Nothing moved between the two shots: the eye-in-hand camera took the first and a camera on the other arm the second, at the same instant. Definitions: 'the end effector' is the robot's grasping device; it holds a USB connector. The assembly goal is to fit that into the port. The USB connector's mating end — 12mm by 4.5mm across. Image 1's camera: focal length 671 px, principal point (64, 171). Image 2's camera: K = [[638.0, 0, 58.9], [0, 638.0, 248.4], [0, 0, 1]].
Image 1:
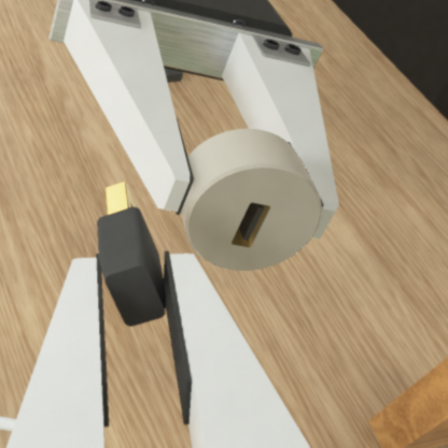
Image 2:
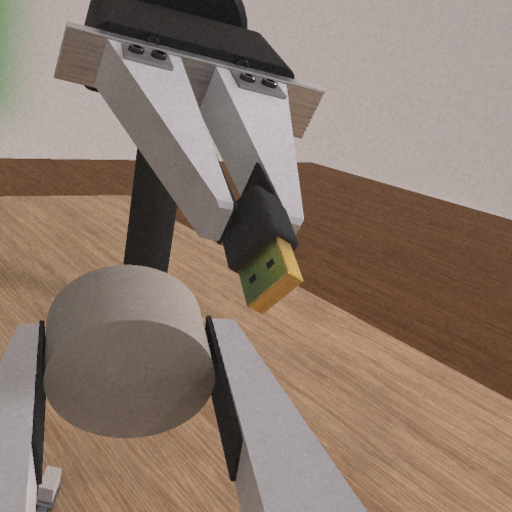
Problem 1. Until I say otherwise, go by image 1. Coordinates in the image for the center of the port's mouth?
(250, 225)
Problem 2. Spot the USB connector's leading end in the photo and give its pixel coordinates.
(124, 206)
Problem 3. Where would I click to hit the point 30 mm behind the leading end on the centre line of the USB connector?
(135, 296)
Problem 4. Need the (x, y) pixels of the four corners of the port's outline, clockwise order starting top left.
(250, 202), (271, 206), (250, 247), (230, 244)
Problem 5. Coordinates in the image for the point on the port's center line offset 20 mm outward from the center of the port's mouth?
(272, 285)
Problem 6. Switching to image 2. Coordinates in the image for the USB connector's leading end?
(274, 294)
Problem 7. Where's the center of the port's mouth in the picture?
(124, 328)
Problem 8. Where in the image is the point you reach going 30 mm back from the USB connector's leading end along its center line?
(248, 208)
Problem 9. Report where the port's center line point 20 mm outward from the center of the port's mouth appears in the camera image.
(119, 268)
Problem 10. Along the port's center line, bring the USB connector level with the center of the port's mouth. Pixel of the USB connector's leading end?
(282, 313)
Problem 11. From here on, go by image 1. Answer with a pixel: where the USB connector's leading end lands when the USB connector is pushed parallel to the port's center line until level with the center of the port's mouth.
(122, 190)
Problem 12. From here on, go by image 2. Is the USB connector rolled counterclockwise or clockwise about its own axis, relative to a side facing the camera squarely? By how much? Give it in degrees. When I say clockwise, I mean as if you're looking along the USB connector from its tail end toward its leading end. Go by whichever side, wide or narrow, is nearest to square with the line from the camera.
Clockwise, 34 degrees
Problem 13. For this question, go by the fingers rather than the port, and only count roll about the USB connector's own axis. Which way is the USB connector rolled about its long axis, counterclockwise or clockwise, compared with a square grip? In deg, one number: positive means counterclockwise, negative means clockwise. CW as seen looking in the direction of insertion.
19
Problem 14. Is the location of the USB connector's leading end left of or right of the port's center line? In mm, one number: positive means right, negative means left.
31
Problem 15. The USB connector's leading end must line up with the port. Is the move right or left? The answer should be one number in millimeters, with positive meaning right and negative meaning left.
-31
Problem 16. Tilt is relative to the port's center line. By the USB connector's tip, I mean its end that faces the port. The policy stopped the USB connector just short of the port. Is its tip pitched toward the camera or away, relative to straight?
Its tip is pitched away from the camera.
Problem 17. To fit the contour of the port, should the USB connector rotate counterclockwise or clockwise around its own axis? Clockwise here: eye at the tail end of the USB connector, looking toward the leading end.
Clockwise
